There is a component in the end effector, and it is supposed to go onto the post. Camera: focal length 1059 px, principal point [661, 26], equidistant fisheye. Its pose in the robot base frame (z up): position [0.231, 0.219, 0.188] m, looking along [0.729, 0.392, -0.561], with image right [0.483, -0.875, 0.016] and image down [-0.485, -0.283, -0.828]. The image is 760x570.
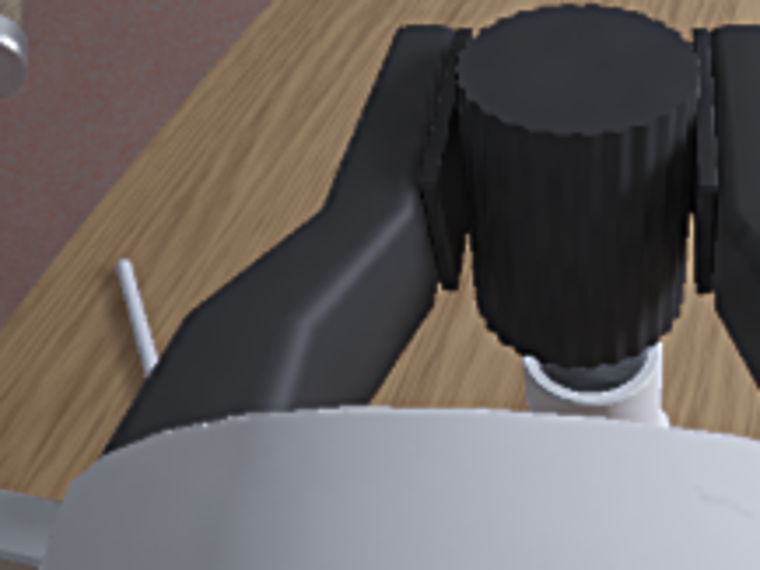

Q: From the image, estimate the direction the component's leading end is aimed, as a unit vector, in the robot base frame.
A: [-0.07, -0.01, -1.00]
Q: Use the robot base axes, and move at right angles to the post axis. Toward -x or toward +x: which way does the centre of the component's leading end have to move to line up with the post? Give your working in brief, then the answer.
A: Move to the right ≈ 1.1 mm, along [0.56, -0.83, 0.00]
Move away from the viewer ≈ 8.1 mm, along [0.83, 0.56, 0.00]
x: 1.1 × 0.56 + 8.1 × 0.83 = 7.3 mm
Answer: +x
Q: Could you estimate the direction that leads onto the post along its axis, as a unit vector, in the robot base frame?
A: [0.00, 0.00, -1.00]
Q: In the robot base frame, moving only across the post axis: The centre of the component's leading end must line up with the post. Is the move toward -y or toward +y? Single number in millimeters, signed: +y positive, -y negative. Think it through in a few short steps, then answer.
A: Move to the right ≈ 1.1 mm, along [0.56, -0.83, 0.00]
Move away from the viewer ≈ 8.1 mm, along [0.83, 0.56, 0.00]
y: 1.1 × -0.83 + 8.1 × 0.56 = 3.6 mm
Answer: 3.6
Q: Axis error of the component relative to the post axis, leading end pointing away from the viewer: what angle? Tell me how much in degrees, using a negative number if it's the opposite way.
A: -4
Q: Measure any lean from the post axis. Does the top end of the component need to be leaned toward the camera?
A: Yes
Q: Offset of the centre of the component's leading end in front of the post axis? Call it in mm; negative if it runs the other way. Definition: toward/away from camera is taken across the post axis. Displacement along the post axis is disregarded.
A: 8.1
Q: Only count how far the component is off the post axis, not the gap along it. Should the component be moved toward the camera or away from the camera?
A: away from the camera
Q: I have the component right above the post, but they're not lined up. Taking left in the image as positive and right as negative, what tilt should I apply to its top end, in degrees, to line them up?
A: 2°
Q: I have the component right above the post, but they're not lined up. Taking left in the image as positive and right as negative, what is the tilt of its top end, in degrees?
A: -2°
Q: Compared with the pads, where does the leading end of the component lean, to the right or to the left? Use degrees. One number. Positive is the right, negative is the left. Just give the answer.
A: -2
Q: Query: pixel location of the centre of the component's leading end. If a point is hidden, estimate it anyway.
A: [579, 291]
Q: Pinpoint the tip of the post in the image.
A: [591, 347]
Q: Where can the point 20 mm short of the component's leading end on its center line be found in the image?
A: [578, 153]
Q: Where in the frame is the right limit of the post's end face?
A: [661, 343]
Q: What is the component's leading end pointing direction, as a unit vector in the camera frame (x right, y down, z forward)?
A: [-0.04, 0.86, 0.50]
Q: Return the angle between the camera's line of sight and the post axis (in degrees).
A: 39
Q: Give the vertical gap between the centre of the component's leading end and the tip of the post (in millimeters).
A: 20.8
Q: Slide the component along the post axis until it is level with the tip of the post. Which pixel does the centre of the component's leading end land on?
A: [585, 396]
